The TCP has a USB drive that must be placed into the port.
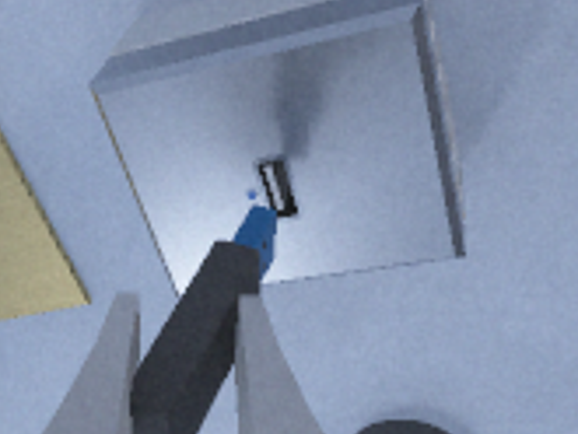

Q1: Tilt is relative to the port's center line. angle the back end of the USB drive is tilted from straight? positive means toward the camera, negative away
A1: -13°
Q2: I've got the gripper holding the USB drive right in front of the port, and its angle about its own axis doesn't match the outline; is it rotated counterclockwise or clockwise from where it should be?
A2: It's rotated 19° clockwise from where it should be.
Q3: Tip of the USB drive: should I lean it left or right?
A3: Left.
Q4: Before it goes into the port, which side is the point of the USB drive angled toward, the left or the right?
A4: It's angled toward the right.
